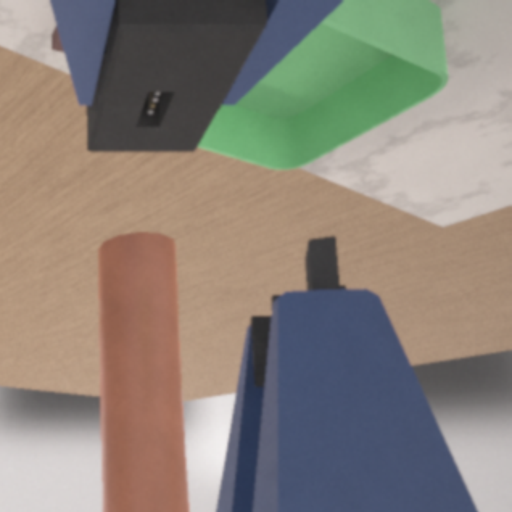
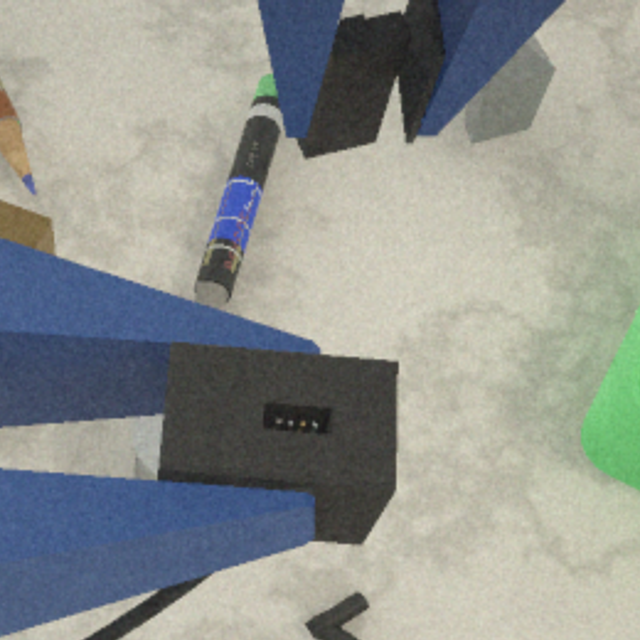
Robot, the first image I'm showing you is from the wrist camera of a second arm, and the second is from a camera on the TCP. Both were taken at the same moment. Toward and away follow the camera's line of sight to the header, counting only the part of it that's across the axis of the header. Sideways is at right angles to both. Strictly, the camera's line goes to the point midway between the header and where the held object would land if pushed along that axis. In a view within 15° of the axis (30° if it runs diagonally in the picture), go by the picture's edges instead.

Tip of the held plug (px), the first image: (319, 247)
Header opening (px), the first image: (154, 110)
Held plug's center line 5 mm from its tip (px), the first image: (321, 272)
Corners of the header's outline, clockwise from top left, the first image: (148, 92), (174, 92), (159, 126), (135, 126)
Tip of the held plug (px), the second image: (334, 140)
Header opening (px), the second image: (298, 418)
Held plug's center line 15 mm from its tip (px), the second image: (357, 54)
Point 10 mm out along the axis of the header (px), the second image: (309, 387)
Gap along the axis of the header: 28.9 mm
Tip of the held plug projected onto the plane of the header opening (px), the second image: (301, 266)
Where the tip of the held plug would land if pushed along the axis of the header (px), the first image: (307, 107)
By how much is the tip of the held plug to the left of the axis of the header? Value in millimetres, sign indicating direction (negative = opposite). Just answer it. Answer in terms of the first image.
-28.2
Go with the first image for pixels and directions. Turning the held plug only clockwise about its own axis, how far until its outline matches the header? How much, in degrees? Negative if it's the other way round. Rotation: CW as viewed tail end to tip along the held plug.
22.0
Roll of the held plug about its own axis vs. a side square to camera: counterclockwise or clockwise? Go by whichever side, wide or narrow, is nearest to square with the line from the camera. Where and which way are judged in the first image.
Clockwise
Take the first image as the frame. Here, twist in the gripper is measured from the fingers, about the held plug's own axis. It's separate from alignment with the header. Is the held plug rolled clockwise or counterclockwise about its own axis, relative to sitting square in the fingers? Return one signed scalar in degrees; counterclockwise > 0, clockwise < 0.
15.7
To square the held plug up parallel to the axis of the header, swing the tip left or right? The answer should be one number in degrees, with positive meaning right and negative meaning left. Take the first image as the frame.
0.0
